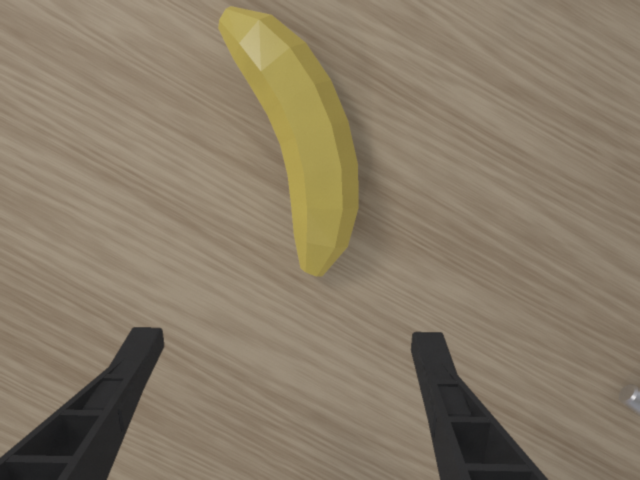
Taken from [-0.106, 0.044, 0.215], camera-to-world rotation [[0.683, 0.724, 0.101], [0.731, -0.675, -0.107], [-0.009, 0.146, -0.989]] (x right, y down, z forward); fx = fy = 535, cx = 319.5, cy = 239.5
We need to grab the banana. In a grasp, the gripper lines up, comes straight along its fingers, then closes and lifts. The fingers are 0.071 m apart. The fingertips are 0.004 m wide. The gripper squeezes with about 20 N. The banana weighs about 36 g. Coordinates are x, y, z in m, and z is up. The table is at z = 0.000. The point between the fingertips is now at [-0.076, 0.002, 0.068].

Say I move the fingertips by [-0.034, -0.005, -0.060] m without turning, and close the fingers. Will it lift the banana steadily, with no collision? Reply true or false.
false

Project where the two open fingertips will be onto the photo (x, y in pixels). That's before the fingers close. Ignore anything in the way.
[139, 235] and [320, 238]
